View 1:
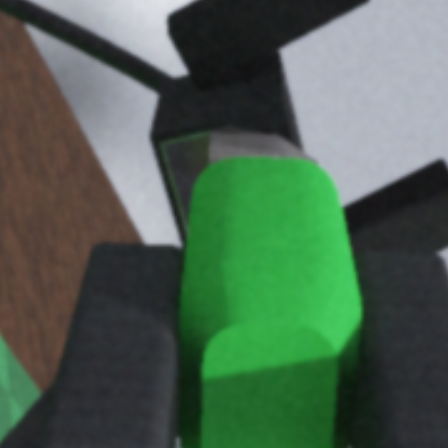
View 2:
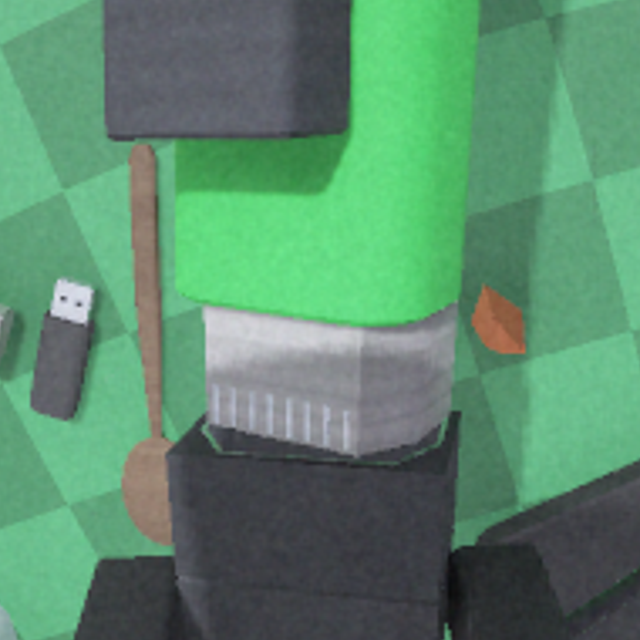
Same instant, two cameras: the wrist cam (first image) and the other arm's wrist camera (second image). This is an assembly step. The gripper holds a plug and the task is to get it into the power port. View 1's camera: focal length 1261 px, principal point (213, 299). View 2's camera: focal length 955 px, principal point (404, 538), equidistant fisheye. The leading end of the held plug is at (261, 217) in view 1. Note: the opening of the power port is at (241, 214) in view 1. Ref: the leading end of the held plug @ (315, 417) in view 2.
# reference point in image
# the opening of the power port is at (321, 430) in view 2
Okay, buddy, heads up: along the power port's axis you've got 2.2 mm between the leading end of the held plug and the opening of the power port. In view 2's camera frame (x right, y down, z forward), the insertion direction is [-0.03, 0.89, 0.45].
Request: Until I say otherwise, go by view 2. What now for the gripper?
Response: Twist the plug 16 deg counterclockwise, as seen from its back end. Shift the plug 1 mm right and 3 mm farther from the camera. Then push it straight in.
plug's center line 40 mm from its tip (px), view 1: (267, 373)
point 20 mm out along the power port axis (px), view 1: (238, 285)
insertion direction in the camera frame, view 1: [0.03, -0.45, 0.89]
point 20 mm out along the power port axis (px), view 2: (322, 219)
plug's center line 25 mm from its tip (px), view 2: (321, 141)
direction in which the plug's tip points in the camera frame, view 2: [-0.05, 0.88, 0.47]
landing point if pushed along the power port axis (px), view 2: (315, 440)
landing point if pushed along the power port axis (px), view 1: (261, 210)
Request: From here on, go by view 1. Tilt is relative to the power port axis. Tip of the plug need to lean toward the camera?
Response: Yes
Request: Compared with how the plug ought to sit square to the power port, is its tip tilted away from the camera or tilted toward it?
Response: Away from the camera
